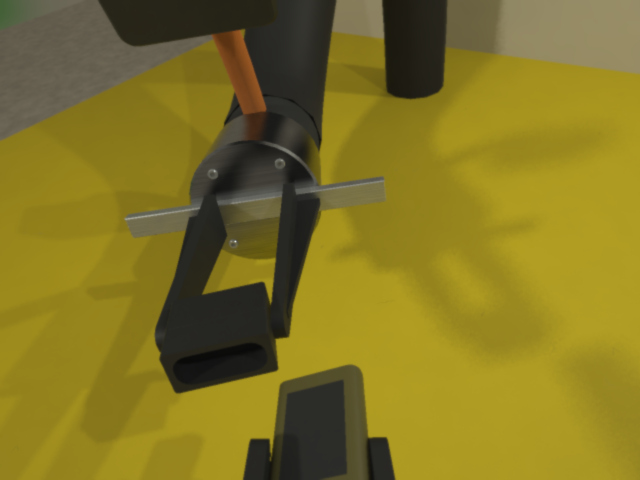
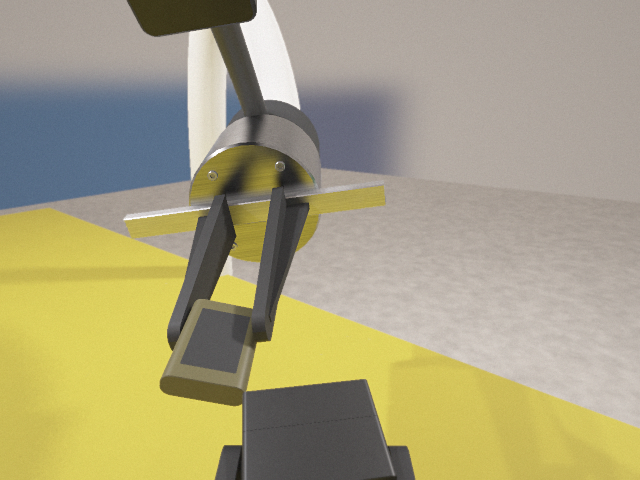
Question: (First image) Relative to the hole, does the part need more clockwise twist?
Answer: Yes.

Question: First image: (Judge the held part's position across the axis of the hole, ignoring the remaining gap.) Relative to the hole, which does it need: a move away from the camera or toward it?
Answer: away

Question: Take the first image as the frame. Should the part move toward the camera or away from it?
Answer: away

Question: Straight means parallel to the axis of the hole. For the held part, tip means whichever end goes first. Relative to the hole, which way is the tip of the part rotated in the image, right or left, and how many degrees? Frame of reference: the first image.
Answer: Right, 9.5 degrees

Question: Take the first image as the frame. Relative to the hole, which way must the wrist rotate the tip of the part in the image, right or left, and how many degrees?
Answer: Left, 9.5 degrees

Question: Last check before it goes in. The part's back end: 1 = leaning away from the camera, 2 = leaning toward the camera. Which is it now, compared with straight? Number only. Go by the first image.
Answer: 1

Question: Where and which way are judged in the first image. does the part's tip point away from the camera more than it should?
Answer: no

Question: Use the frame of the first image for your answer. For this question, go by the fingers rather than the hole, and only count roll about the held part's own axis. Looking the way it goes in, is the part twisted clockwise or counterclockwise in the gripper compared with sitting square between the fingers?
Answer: It's twisted counterclockwise in the gripper.

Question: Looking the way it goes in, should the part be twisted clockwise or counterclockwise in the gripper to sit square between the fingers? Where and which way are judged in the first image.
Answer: It should be twisted clockwise in the gripper.

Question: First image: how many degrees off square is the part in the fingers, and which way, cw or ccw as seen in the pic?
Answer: 21.1° ccw

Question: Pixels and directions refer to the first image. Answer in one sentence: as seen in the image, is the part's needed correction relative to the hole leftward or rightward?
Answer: Its needed correction is leftward.

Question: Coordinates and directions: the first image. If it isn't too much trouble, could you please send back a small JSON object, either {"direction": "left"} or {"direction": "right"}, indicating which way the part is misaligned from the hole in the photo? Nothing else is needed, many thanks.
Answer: {"direction": "right"}
